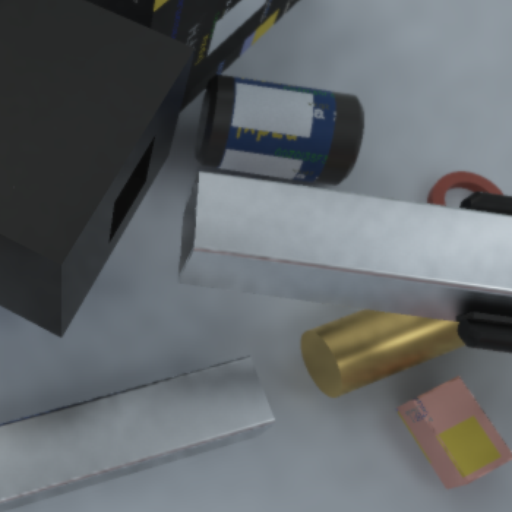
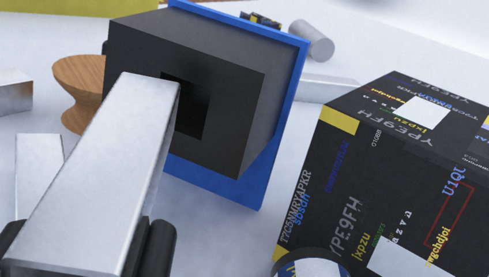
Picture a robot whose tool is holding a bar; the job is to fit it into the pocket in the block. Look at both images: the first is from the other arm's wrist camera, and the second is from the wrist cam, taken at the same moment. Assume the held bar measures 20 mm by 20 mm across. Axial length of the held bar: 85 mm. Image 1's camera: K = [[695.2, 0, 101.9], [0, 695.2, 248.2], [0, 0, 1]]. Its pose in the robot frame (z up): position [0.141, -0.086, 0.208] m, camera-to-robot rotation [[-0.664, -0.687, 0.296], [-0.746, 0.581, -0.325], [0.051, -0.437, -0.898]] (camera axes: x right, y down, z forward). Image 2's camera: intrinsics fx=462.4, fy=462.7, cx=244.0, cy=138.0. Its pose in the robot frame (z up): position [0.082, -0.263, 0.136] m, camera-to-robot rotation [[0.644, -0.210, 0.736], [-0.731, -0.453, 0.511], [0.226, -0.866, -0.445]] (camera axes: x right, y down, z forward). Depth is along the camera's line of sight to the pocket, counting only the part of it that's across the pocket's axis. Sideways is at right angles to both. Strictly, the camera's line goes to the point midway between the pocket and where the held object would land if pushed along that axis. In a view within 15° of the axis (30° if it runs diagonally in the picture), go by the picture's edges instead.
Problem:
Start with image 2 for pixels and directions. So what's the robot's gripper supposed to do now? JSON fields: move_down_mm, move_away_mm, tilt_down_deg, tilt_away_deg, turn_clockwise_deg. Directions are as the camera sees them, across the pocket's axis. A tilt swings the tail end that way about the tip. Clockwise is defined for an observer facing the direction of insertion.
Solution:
{"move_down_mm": 6.6, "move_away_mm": -0.2, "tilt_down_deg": -17, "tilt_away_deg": 14, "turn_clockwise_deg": 1}
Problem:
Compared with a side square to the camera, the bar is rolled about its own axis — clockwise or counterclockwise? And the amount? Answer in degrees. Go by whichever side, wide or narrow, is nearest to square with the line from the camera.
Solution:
14° counterclockwise
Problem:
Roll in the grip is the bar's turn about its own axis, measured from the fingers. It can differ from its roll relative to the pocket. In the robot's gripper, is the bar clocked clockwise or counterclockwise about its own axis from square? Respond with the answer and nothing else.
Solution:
Clockwise
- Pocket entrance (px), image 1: (131, 191)
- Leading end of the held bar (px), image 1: (187, 228)
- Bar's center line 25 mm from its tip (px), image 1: (296, 243)
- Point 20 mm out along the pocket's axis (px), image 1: (207, 227)
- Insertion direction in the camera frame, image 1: [-0.88, -0.44, 0.16]
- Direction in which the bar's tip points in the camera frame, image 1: [-0.99, -0.14, -0.03]
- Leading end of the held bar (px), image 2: (147, 104)
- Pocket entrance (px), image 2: (181, 106)
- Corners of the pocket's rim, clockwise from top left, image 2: (160, 71), (211, 90), (201, 140), (153, 121)
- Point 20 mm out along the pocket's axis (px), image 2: (153, 124)
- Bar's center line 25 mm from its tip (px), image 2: (132, 140)
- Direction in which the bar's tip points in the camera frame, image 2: [0.00, -0.49, 0.87]
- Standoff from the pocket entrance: 16.5 mm
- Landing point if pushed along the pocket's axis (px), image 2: (171, 91)
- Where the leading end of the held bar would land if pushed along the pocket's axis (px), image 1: (123, 197)
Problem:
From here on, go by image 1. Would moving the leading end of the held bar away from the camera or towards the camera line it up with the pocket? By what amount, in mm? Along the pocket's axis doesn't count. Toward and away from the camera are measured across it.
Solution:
6.3 mm away
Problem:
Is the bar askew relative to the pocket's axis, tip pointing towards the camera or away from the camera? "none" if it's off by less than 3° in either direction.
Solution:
Towards
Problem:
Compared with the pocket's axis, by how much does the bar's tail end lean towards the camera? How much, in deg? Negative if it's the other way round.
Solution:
-13
